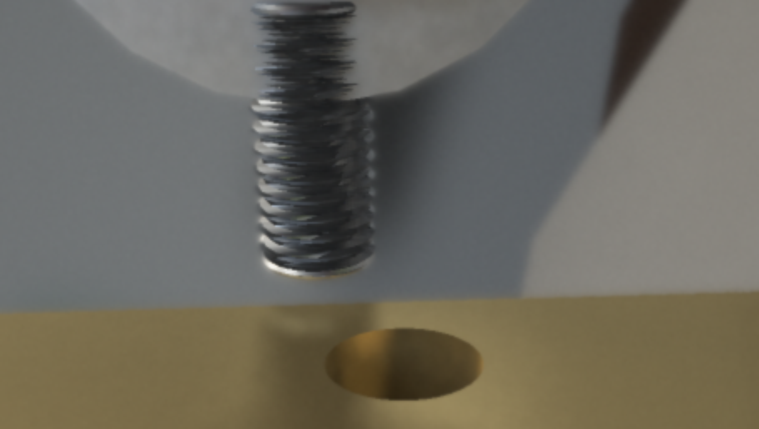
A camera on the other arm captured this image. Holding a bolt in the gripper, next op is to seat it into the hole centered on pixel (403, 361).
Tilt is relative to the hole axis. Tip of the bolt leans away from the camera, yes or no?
Yes

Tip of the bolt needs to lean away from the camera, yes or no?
No

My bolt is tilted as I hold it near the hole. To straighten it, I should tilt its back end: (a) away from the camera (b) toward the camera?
a

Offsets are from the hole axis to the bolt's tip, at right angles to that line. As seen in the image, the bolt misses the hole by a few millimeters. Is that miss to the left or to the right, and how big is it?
To the left, 4 mm

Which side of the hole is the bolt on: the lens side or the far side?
the far side
